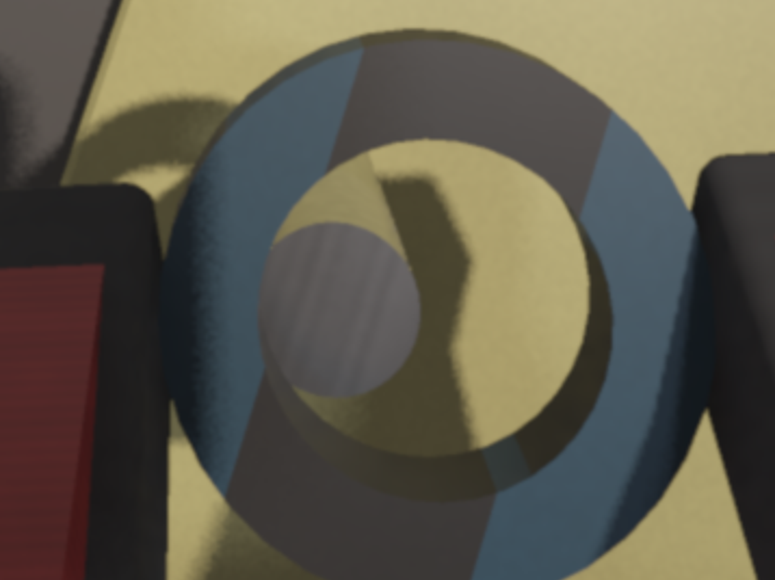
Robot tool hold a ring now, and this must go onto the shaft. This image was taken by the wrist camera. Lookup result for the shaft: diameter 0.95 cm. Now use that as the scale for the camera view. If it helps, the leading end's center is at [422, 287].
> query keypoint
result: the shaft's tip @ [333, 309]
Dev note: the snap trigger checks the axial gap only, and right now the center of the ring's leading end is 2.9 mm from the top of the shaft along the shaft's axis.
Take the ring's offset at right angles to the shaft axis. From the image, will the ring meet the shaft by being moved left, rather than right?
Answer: Yes

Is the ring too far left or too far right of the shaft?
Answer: right

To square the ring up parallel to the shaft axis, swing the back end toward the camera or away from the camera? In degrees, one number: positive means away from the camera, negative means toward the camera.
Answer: 0

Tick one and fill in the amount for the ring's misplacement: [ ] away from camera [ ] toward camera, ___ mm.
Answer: Toward camera, 1 mm

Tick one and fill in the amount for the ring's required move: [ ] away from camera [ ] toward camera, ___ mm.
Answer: Away from camera, 1 mm
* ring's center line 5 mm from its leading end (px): [433, 317]
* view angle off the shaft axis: 18 degrees
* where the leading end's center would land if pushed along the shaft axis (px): [416, 271]
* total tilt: 0 degrees
